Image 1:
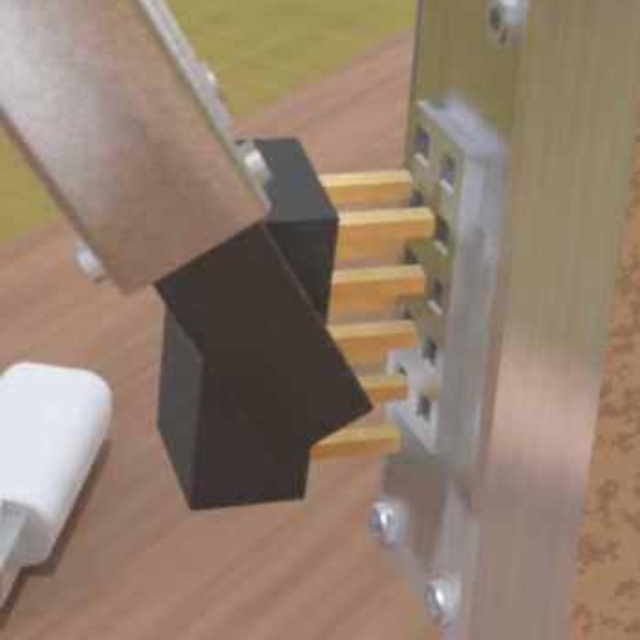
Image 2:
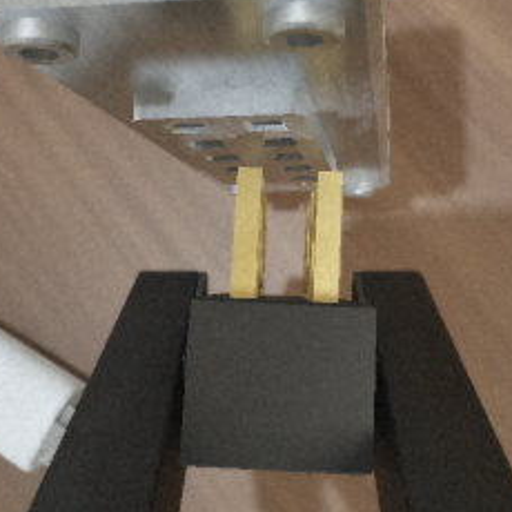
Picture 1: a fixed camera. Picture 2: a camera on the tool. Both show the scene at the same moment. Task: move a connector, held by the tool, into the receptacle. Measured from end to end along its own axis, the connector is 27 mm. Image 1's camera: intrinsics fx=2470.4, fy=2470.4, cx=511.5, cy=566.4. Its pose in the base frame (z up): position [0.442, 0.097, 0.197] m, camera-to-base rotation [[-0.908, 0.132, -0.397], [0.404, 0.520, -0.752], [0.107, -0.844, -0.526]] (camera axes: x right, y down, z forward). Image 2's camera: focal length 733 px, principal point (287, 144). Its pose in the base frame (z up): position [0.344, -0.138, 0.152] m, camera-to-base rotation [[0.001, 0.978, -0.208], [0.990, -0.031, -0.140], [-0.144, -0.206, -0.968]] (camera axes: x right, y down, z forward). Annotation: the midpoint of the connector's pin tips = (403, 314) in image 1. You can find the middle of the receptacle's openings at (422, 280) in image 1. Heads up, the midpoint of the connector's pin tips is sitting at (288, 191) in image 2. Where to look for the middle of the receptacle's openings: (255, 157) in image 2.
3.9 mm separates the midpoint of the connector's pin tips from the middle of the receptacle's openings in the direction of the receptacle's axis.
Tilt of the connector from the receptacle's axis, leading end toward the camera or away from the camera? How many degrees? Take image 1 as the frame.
toward, 3 degrees
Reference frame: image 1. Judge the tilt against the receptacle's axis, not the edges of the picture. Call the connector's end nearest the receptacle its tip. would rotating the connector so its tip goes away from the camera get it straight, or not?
yes
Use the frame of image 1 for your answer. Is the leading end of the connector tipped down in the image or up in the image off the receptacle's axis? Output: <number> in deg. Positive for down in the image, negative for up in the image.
1
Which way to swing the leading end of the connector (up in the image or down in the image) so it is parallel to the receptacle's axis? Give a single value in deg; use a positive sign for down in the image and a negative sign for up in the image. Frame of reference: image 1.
-1
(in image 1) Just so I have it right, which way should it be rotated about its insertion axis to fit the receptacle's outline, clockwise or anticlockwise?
Anticlockwise
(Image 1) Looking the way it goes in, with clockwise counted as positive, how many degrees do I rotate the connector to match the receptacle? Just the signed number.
-9
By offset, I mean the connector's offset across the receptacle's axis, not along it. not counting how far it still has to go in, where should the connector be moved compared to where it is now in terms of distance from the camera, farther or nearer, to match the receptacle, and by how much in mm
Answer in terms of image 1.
farther, 2.1 mm
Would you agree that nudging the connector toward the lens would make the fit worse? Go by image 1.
Yes
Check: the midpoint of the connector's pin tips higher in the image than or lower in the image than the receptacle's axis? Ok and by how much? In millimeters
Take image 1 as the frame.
lower, 3.9 mm
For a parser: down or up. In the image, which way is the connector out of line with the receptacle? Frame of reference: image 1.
down
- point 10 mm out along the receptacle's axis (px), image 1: (346, 287)
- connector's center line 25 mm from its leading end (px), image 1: (202, 330)
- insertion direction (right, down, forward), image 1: [0.91, -0.13, 0.40]
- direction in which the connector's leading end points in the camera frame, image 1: [0.93, -0.11, 0.35]
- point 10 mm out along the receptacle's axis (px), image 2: (254, 240)
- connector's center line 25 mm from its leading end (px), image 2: (277, 405)
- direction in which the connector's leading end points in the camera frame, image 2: [0.05, -0.98, 0.19]
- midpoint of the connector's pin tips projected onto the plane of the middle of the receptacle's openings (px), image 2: (288, 160)
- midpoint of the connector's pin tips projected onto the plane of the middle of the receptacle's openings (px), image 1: (432, 311)
